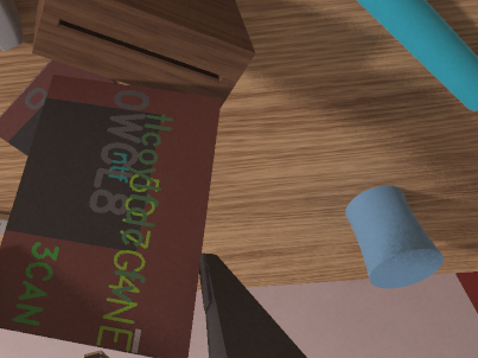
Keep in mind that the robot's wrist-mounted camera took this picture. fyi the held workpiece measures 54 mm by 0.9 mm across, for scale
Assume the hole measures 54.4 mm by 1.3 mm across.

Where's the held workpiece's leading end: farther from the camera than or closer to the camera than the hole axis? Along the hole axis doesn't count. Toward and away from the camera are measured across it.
Farther
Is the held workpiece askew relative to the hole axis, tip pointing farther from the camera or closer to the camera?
Closer
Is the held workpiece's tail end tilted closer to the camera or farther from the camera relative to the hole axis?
Farther
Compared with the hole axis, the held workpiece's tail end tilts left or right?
Left
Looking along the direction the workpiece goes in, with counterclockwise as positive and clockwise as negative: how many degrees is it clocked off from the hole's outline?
19°
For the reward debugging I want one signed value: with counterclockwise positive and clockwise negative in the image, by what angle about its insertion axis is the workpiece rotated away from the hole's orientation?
19°
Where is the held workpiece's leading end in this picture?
(136, 86)
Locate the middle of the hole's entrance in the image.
(144, 52)
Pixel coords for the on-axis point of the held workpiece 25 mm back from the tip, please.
(122, 149)
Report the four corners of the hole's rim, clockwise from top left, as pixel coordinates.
(63, 21), (218, 75), (216, 79), (62, 26)
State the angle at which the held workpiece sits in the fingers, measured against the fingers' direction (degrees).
13
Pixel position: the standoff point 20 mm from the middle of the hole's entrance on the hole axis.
(149, 89)
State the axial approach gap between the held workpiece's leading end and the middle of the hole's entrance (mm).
5.7
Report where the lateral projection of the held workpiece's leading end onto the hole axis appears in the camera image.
(145, 62)
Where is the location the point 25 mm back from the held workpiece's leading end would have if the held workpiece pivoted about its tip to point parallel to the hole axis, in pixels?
(141, 136)
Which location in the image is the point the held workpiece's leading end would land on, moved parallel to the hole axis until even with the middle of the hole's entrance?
(134, 76)
